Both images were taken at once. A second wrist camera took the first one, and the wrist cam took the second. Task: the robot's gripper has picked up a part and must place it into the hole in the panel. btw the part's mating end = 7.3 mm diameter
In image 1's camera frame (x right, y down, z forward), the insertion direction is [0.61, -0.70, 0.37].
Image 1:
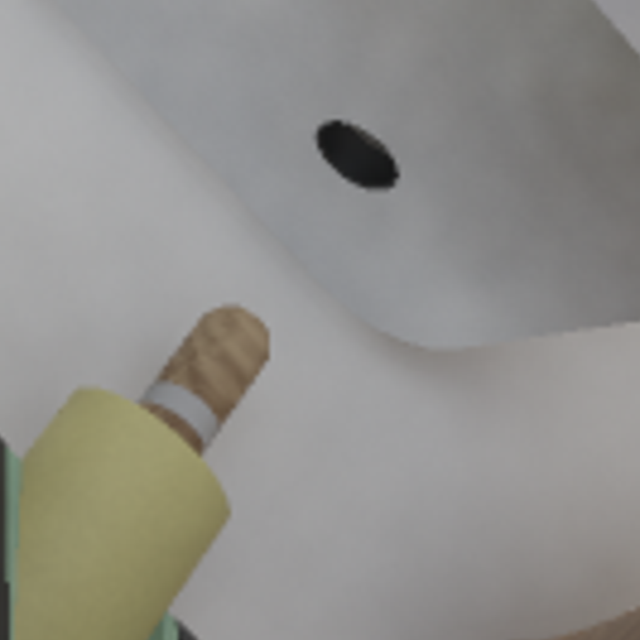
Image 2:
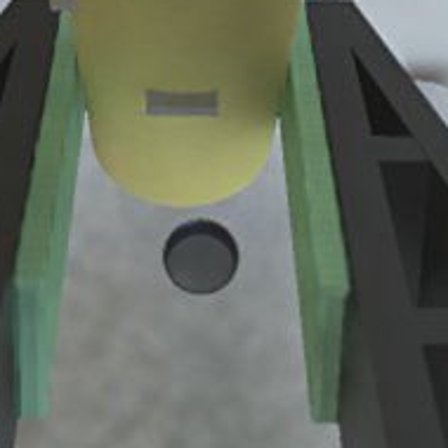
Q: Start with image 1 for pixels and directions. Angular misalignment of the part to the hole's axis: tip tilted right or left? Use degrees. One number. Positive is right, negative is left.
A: -2

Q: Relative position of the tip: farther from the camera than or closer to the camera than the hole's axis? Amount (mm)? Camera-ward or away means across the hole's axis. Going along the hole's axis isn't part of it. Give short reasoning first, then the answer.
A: Image 1: tip at (243, 326), hole at (356, 156)
Image 2: tip at (181, 178), hole at (200, 256)
Let g be the gap along the axis, d the offset away from image 1's camera, and s the offset to the right in image 1
s ≈ 1.5 mm
In image 1 it looks 18.4 mm out along the axis: 0.85 g + 0.53 d = 18.4
In image 2 it looks 8.0 mm out along the axis: 0.31 g + 0.87 d - 0.38 s = 8.0
Solving: g = 19.9 mm, d = 2.7 mm
Answer: 2.7 mm farther

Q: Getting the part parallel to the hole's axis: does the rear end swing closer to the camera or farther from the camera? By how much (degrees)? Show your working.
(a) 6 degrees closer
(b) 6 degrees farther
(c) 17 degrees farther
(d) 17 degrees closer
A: If it were straight, the part would be seen about 65° from end-on
It's seen about 59° from end-on
Its rear end leans 65 - 59 = 6° closer to the camera, so its tip points farther from the camera
Answer: b

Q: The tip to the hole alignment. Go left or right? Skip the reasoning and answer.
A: left

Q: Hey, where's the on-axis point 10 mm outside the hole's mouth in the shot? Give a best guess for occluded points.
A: (299, 229)

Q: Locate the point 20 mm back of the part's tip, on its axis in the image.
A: (126, 489)

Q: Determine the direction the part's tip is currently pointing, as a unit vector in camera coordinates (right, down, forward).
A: [0.56, -0.68, 0.46]

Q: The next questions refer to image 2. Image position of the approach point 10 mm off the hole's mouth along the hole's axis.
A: (201, 227)

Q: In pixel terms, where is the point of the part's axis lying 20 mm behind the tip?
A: (182, 122)

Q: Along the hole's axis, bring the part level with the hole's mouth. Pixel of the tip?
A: (181, 239)

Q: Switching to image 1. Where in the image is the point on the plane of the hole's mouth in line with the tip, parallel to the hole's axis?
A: (359, 177)
